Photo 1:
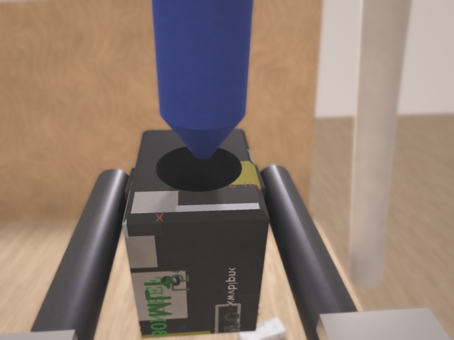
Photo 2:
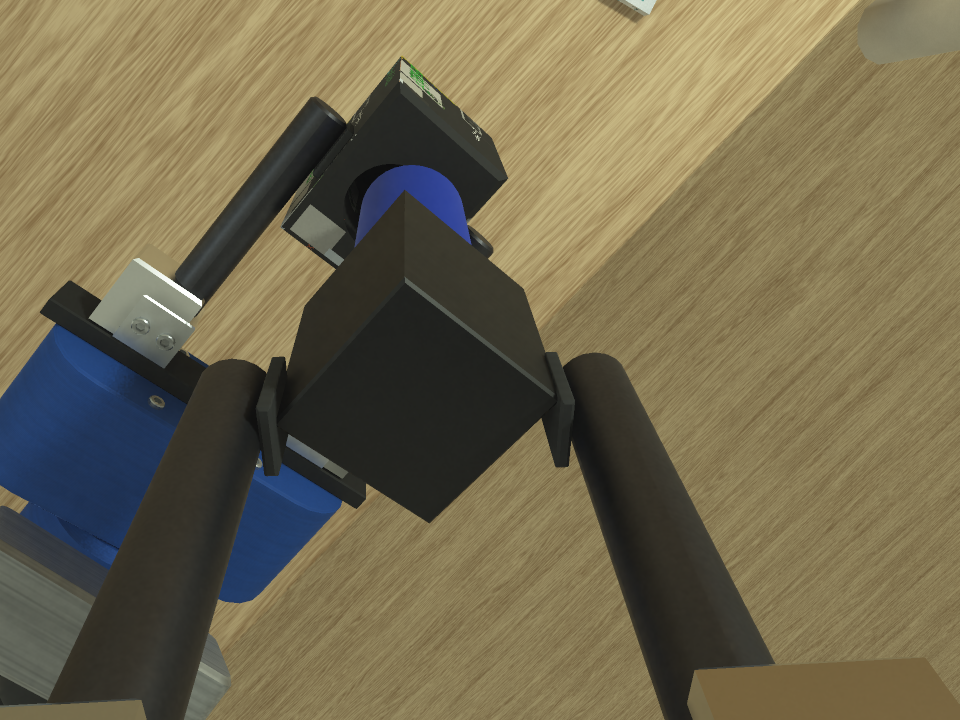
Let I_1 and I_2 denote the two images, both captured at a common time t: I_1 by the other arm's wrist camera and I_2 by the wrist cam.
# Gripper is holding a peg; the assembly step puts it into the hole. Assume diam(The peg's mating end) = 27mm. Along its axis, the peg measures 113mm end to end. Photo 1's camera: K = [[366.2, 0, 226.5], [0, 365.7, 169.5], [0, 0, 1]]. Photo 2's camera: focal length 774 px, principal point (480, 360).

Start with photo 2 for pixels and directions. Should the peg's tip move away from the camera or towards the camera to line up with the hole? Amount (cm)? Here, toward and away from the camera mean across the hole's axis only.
0.5 cm away
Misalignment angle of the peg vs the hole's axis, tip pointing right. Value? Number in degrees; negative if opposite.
0
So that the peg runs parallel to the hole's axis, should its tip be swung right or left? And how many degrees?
0 deg
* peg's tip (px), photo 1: (202, 154)
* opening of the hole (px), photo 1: (199, 166)
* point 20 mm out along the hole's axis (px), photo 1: (198, 108)
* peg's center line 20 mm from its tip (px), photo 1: (202, 99)
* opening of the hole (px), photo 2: (392, 212)
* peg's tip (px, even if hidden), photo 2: (412, 198)
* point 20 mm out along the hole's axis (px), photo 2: (391, 236)
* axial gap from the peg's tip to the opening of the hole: 0.0 cm
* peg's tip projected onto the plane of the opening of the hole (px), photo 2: (412, 198)
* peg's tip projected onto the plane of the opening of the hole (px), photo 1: (202, 155)
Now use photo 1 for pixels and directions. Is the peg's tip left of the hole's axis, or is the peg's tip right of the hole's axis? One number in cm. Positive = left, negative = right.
-0.1
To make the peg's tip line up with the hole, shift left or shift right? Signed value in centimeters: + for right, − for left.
-0.1
